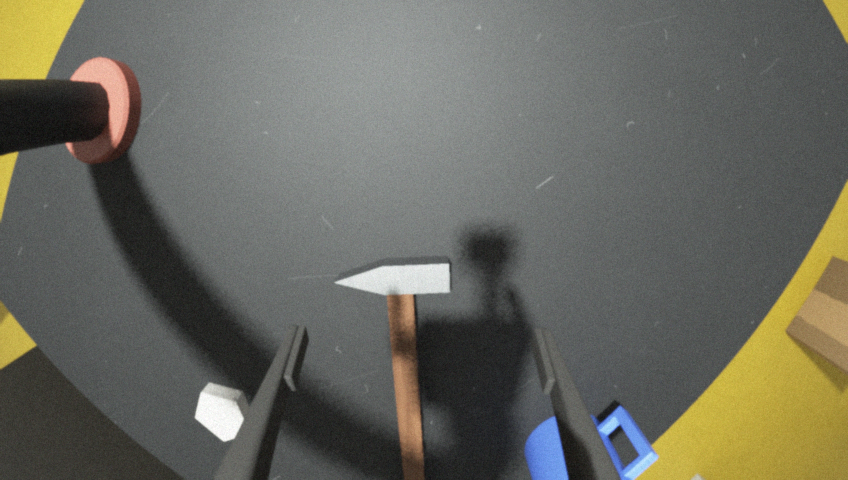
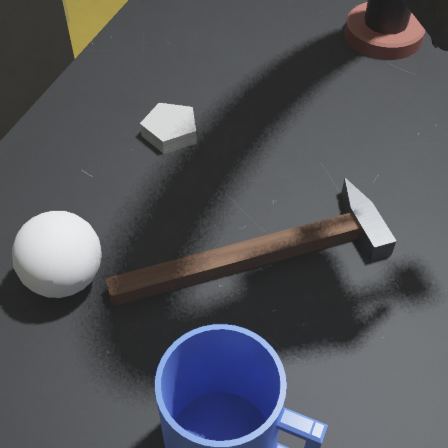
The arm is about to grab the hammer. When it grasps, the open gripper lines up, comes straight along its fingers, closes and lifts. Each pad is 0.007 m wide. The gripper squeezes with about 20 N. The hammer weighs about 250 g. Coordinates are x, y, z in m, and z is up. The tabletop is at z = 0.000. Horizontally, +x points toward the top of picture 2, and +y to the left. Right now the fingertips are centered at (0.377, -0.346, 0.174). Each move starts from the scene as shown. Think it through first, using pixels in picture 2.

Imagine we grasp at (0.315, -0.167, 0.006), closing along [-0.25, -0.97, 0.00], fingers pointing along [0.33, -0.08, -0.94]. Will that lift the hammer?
Open fingertips: (163, 279) and (244, 297)
Their height above the table: 0.006 m
Way in: a finger hits the hammer at (157, 278).
Answer: No

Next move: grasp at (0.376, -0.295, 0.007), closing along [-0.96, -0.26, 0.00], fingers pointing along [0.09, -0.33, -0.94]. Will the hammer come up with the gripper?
Open fingertips: (336, 200) and (366, 261)
Their height above the table: 0.007 m
Way in: clear.
The fingers overlap it by 0.010 m from their tips.
Width at the pads: 0.018 m
Once gripped, the pads press on it head-on.
Weight: about 250 g
Center of mass: (346, 228)
The pads can hold that.
Answer: Yes.
